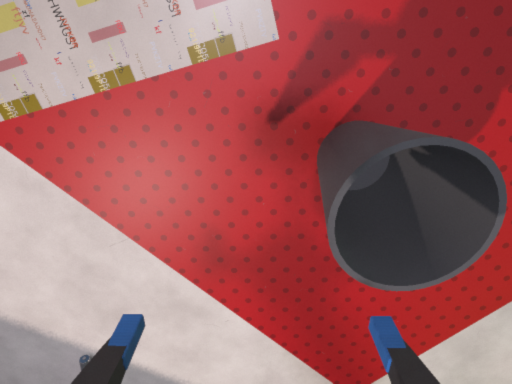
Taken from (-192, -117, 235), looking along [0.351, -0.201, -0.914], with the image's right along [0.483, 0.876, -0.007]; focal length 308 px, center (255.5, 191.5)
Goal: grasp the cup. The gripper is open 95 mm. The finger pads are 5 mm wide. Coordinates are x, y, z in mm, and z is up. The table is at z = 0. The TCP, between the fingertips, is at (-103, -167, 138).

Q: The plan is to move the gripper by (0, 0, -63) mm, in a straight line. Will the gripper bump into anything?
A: Yes.

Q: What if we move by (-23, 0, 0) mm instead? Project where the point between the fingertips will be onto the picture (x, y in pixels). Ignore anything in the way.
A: (229, 283)

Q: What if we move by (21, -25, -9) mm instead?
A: (232, 351)

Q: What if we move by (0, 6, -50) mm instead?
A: (266, 248)

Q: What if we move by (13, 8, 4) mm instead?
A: (288, 340)
